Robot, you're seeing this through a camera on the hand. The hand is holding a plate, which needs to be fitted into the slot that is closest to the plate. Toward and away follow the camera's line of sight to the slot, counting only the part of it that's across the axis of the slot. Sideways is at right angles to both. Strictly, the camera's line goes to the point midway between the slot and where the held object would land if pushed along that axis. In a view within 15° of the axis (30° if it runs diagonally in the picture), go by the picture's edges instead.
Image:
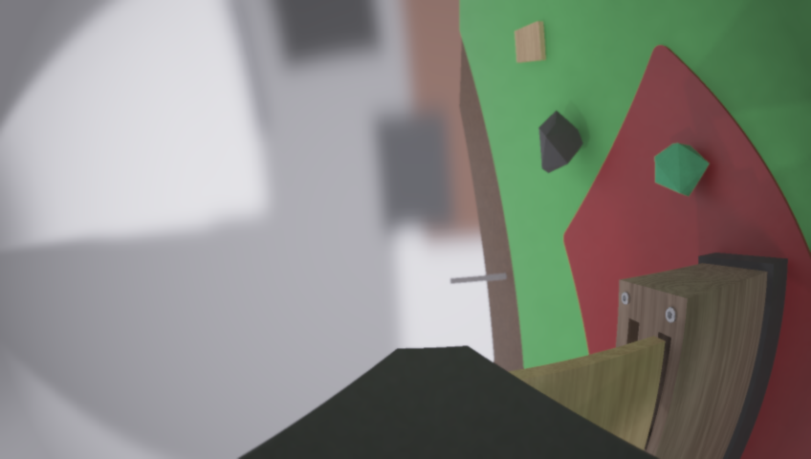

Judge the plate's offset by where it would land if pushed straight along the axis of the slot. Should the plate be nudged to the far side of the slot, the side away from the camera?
Yes
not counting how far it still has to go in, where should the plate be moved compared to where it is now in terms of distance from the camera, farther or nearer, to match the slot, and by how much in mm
farther, 1.1 mm
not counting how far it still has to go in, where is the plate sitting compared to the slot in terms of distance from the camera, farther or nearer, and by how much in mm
nearer, 1.1 mm
